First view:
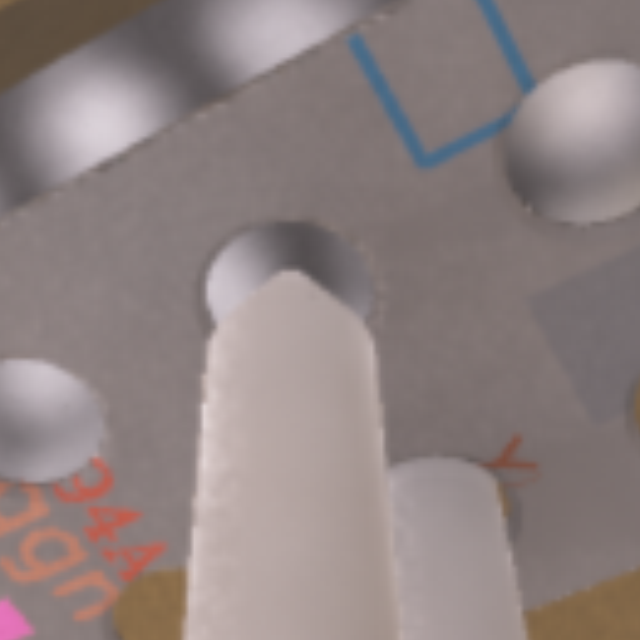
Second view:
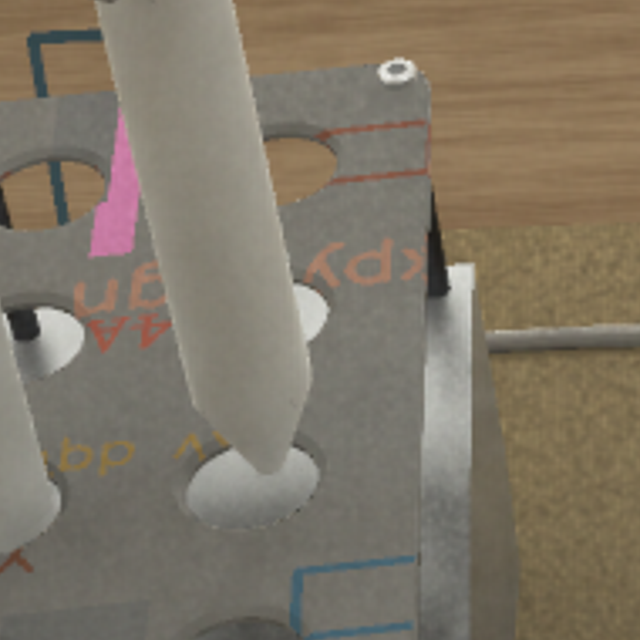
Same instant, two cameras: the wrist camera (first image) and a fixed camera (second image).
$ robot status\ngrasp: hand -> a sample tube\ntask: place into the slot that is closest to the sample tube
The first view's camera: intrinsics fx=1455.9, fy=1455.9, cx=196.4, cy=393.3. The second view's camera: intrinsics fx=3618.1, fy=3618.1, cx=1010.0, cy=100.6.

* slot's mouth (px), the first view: (289, 301)
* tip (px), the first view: (290, 286)
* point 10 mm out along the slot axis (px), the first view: (290, 346)
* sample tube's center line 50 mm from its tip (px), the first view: (292, 578)
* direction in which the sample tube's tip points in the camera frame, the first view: [0.05, -0.56, 0.83]
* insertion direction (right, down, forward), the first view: [0.05, -0.56, 0.83]
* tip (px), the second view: (269, 464)
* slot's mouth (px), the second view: (250, 477)
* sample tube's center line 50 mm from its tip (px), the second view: (210, 202)
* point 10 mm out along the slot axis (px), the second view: (239, 427)
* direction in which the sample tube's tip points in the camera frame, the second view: [0.04, 0.80, 0.60]
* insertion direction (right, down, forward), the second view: [0.04, 0.80, 0.60]
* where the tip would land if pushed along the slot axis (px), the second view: (274, 484)
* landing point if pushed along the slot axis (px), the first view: (290, 270)
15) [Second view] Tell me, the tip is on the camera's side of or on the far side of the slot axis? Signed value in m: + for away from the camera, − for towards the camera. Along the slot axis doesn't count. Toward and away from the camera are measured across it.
-0.0027
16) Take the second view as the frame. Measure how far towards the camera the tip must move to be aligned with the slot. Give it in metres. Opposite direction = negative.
-0.0027
